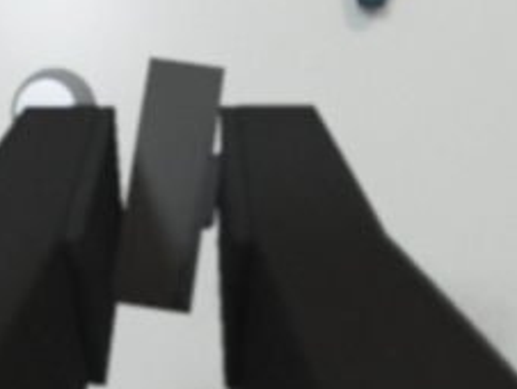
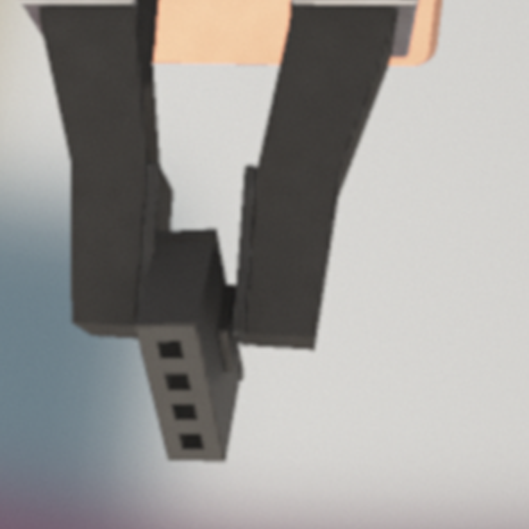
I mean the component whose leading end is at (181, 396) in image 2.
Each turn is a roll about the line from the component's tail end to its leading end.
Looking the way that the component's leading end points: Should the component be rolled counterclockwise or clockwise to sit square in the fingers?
counterclockwise
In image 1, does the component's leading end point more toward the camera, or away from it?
away
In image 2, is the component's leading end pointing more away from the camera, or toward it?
toward
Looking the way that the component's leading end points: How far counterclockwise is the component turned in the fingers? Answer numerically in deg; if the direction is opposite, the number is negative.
-8
